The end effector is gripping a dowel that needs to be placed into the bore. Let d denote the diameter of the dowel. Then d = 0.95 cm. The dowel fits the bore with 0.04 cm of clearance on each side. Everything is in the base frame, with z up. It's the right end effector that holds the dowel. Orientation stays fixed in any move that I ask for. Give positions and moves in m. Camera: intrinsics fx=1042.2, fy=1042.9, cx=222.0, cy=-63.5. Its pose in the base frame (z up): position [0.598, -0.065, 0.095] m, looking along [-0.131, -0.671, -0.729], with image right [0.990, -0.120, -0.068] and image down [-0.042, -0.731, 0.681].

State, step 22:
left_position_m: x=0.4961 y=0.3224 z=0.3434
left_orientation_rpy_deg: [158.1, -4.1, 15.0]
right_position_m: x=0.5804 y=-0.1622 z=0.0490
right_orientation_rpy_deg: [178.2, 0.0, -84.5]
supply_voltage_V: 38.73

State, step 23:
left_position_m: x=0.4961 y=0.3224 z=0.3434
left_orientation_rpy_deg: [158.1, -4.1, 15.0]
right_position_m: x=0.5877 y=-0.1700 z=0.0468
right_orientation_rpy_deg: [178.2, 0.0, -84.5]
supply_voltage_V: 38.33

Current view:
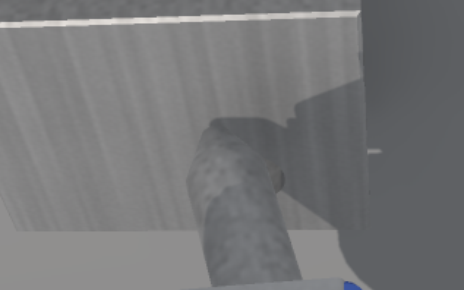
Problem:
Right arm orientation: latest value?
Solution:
[178.2, 0.0, -84.5]
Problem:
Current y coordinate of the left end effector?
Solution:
0.3224
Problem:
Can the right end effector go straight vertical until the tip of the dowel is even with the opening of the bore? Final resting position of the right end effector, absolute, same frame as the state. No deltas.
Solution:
x=0.5877 y=-0.1700 z=0.0452
